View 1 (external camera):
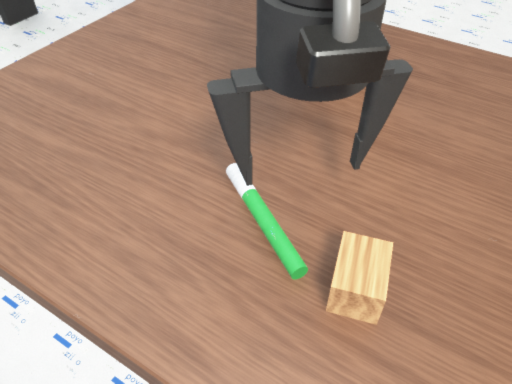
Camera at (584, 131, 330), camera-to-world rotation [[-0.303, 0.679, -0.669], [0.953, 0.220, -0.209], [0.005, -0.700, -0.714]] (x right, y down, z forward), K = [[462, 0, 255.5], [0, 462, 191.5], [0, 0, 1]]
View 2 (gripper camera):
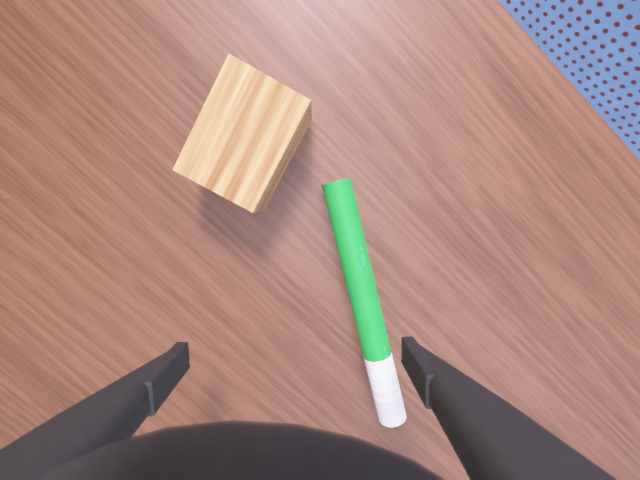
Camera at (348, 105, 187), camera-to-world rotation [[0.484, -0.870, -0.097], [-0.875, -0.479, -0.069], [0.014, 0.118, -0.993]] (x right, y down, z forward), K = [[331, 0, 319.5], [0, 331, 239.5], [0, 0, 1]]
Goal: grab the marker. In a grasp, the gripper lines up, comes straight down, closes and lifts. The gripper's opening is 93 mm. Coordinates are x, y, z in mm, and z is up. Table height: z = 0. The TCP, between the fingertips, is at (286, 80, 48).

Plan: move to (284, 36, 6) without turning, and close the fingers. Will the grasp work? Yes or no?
Yes

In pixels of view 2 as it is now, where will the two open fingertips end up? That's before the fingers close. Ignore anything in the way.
(285, 357) and (446, 353)
